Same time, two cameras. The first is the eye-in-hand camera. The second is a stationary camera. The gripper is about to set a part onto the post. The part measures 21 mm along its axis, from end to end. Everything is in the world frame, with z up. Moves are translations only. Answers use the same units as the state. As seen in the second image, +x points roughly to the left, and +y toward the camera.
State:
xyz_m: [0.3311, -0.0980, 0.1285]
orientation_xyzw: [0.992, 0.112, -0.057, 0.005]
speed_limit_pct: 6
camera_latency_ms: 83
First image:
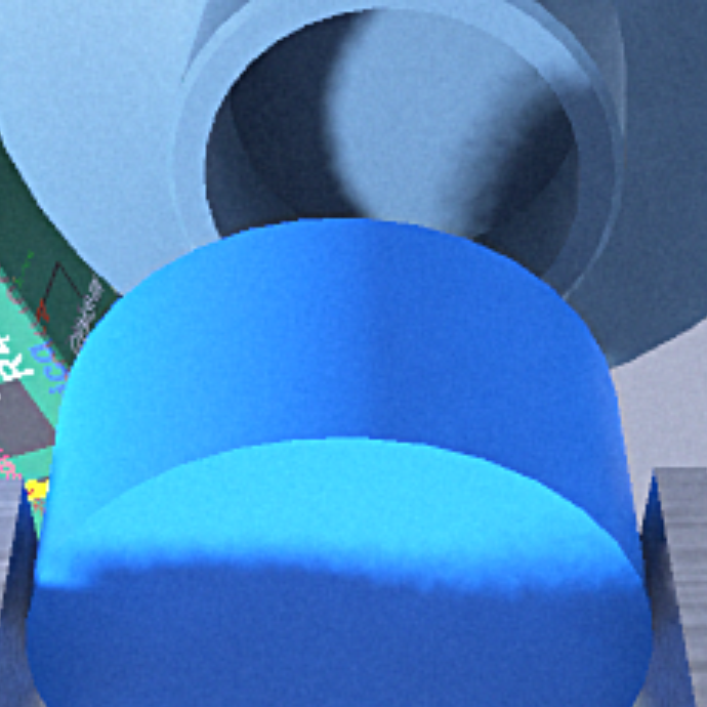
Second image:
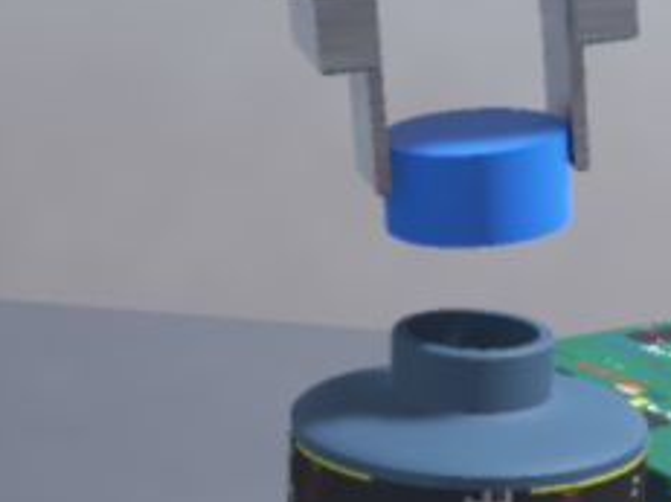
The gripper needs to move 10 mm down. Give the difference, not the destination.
[0.0000, 0.0000, -0.0100]
